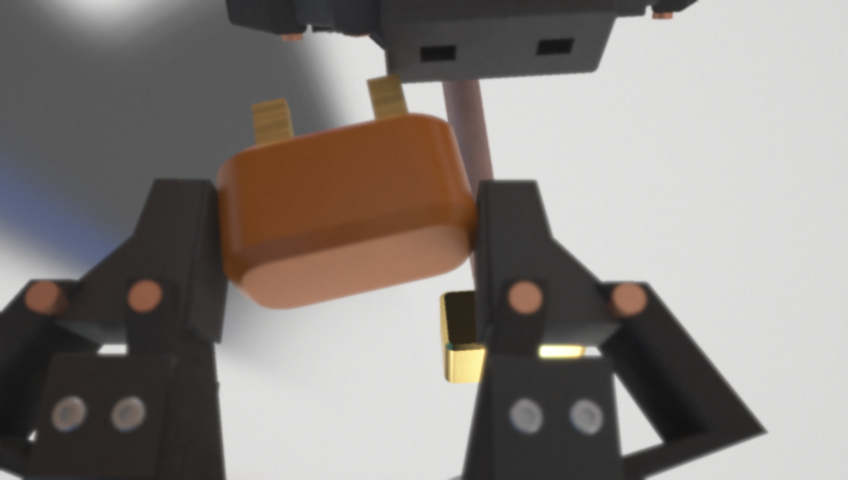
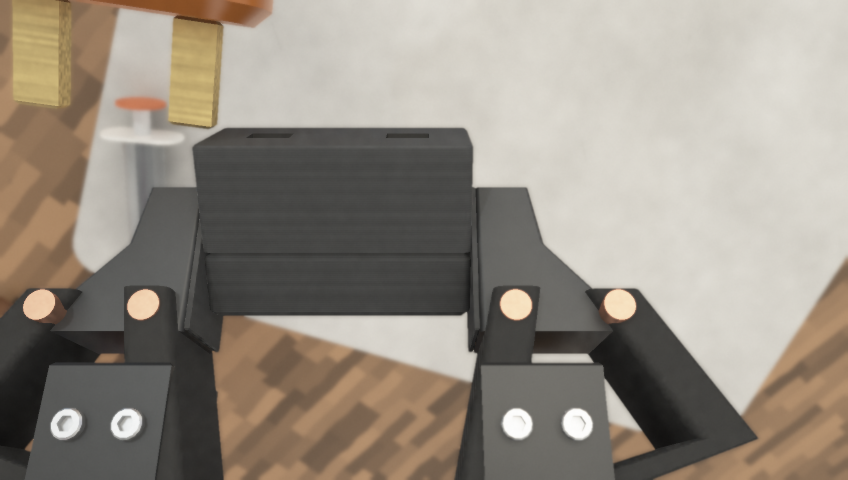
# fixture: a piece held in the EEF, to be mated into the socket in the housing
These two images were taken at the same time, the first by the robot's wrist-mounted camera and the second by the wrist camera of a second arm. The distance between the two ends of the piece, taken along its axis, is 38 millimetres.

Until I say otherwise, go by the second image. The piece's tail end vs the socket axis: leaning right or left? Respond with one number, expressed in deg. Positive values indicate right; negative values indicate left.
+9
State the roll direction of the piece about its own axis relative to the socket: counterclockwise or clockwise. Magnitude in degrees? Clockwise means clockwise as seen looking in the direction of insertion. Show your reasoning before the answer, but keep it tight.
Across its leading end, its midline runs from (20, 102) to (214, 129)
Matched to the socket, that would run from (23, 102) to (212, 129)
So it's rolled about 4° counterclockwise
=> Counterclockwise, 4°
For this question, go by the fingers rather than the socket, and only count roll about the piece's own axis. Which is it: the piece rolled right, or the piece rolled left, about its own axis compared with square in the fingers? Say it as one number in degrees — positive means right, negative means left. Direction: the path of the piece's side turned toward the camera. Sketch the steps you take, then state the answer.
Across its leading end, its midline runs from (20, 102) to (214, 129)
Square in the fingers, that would run from (24, 102) to (212, 129)
So it's rolled about 4° right
=> +4
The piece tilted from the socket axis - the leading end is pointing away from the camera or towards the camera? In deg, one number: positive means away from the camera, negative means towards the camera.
-2
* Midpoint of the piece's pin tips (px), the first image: (327, 93)
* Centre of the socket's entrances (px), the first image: (496, 50)
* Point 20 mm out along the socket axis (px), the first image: (509, 141)
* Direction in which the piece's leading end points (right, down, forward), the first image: [-0.21, -0.86, 0.46]
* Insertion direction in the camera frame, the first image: [-0.07, -0.91, 0.40]
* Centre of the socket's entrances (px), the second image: (339, 135)
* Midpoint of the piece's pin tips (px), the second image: (118, 116)
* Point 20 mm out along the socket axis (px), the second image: (333, 3)
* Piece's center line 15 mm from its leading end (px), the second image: (121, 12)
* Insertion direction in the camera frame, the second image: [0.00, 0.95, 0.32]
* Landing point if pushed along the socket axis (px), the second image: (122, 141)
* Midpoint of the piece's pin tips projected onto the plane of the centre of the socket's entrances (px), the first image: (327, 77)
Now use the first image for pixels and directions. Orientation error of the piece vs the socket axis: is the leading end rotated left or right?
Left
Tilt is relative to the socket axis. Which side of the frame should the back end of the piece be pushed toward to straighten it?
Left
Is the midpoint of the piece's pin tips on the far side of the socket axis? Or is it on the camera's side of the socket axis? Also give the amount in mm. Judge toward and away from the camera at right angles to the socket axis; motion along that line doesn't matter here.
Far side, 4.4 mm
